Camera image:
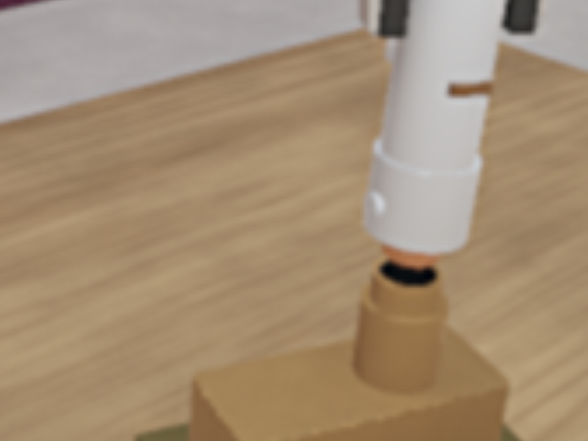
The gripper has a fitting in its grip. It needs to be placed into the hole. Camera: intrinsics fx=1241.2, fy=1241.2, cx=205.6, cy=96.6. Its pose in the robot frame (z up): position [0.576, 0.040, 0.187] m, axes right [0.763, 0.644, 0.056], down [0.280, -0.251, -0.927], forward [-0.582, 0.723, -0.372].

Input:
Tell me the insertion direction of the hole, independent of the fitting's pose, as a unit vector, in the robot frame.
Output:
[0.00, 0.00, -1.00]
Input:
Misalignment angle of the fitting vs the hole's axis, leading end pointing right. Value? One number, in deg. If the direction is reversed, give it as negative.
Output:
-2
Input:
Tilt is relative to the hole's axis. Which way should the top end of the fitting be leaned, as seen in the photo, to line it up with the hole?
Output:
Left
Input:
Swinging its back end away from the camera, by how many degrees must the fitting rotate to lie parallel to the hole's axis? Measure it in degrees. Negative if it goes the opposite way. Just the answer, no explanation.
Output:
-2
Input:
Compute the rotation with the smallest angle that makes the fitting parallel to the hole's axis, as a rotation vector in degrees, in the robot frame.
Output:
[2, -1, 0]
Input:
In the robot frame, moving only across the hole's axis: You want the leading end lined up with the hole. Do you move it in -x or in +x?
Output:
-x
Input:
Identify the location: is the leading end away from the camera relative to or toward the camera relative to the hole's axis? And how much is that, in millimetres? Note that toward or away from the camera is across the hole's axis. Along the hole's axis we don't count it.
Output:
toward, 11.0 mm
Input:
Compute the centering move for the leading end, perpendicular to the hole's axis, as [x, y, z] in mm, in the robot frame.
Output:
[-5.1, 9.7, 0.0]
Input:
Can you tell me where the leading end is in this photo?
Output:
(410, 253)
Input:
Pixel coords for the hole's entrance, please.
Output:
(408, 272)
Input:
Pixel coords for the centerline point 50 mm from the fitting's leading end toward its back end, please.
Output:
(448, 27)
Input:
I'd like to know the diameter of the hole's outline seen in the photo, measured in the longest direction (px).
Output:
58 px
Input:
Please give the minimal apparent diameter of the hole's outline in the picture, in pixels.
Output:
28 px
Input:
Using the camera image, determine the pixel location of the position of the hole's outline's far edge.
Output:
(409, 258)
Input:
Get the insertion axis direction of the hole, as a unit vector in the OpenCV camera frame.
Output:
[-0.06, 0.93, 0.37]
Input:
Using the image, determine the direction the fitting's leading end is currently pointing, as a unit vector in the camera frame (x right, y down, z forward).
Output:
[-0.09, 0.93, 0.35]
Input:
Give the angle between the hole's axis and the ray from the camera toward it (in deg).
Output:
61 deg
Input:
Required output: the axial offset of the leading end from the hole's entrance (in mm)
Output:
10.6 mm
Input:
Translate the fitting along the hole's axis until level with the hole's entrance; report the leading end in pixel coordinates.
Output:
(404, 297)
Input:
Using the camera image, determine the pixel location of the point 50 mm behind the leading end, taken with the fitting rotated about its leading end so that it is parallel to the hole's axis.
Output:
(440, 28)
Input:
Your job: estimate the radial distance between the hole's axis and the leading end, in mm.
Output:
11.0 mm
